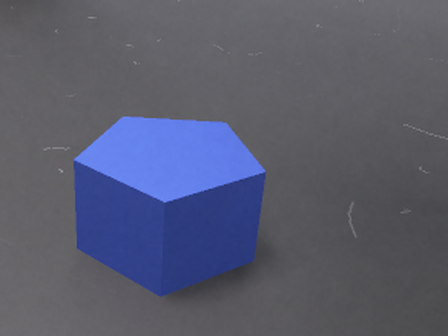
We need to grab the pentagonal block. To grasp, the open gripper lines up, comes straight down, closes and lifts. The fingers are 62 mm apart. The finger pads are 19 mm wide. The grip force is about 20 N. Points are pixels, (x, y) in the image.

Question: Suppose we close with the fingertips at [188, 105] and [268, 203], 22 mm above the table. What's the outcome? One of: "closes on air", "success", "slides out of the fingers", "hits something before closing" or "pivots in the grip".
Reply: success
